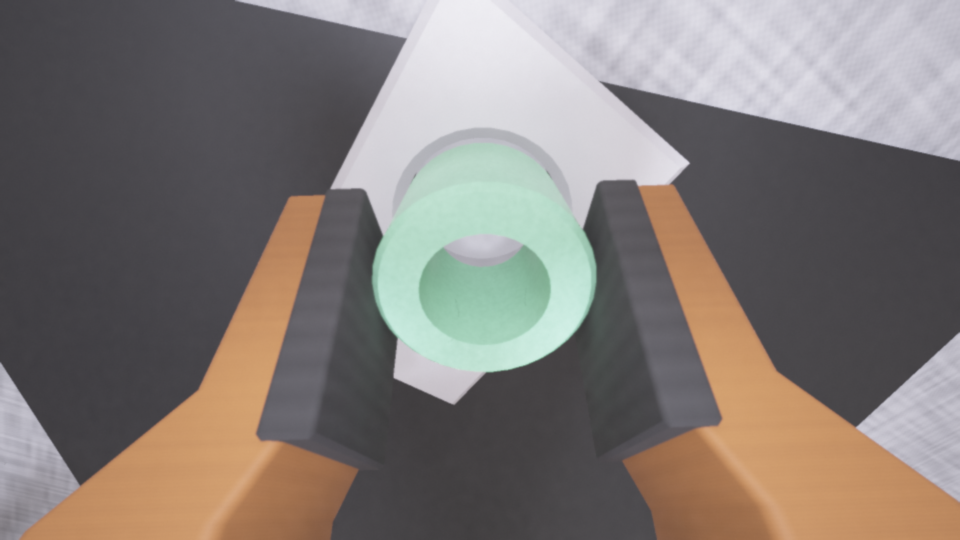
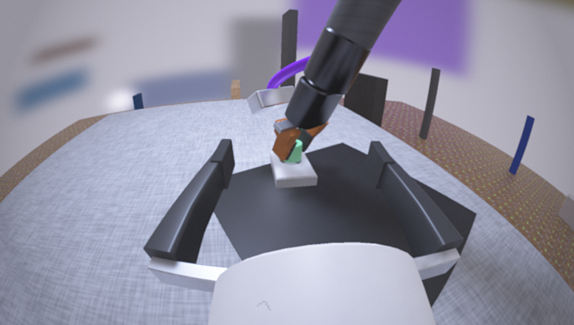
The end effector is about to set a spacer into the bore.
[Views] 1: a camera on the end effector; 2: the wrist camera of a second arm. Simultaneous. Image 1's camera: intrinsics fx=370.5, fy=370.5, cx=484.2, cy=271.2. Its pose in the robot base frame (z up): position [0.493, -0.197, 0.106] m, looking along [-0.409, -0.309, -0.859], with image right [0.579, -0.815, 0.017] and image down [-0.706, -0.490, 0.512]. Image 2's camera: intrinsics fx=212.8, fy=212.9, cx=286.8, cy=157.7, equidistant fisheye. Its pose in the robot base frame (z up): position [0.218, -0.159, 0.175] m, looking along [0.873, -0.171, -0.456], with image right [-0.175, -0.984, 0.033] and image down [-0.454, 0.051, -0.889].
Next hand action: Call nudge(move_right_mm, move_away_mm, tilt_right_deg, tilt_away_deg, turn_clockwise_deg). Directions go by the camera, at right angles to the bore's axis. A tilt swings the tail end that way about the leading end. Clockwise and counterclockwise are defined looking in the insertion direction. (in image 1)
nudge(0.0, 0.1, 0, 1, 0)
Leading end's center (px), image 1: (482, 225)
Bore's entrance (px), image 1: (482, 222)
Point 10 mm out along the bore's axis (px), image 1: (483, 246)
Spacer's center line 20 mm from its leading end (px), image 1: (484, 284)
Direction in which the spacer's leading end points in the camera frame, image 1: [-0.02, -0.50, 0.86]
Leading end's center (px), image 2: (290, 157)
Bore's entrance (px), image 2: (290, 158)
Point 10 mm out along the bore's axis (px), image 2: (291, 152)
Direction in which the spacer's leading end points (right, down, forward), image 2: [-0.02, 0.89, 0.45]
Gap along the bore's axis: 1.8 mm
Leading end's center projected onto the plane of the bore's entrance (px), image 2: (290, 158)
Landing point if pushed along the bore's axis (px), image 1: (482, 221)
